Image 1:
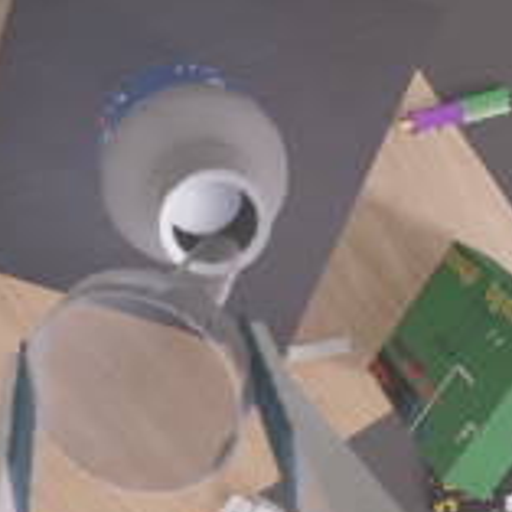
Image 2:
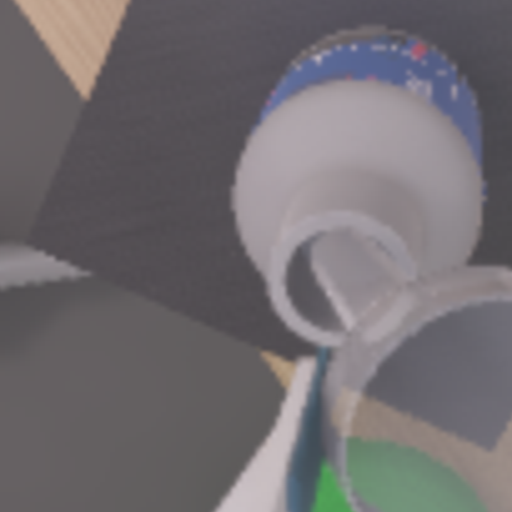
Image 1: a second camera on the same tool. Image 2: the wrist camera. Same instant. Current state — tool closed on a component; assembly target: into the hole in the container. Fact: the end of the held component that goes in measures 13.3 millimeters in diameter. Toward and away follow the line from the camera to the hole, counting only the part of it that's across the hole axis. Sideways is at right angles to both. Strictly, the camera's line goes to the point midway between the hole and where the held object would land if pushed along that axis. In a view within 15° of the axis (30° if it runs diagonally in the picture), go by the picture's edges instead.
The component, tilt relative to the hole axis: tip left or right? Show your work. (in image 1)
Tip at x=218, y=255
50 mm back along its center line: x=154, y=356
If it were straight, that would be at x=259, y=353
The difference has a component of 98.4 px left
At about 5.71 px/mm, that's 98.4 / 5.71 = 17.2 mm
Its rear end leans asin(17.2 / 50) = 20° that way, so its tip points right
Final answer: right
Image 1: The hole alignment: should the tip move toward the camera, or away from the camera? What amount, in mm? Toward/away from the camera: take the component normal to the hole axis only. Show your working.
Image 1: tip at x=218, y=255, hole at x=214, y=223
Image 2: tip at x=340, y=255, hole at x=341, y=281
Let g be the gap along the axis, d the offset away from image 1's camera, and s the offset to the right in image 1
s ≈ -2.1 mm
In image 1 it looks 6.8 mm out along the axis: 0.34 g + 0.94 d + 0.01 s = 6.8
In image 2 it looks -4.3 mm out along the axis: 0.4 g - 0.8 d + 0.45 s = -4.3
Solving: g = 3.6 mm, d = 6.0 mm
Final answer: toward, 6.0 mm
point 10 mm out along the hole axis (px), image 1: x=221, y=237
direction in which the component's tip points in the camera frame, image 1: [0.39, -0.36, 0.85]
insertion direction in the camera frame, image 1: [0.04, -0.33, 0.94]
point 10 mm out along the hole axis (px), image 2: x=336, y=305
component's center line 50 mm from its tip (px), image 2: x=443, y=382
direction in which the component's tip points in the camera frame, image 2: [-0.36, -0.31, 0.88]
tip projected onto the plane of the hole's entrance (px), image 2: x=342, y=247
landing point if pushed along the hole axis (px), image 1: x=215, y=250
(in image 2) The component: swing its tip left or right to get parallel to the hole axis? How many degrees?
right, 21°
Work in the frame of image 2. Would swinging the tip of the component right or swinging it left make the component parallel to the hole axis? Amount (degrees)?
right, 21°
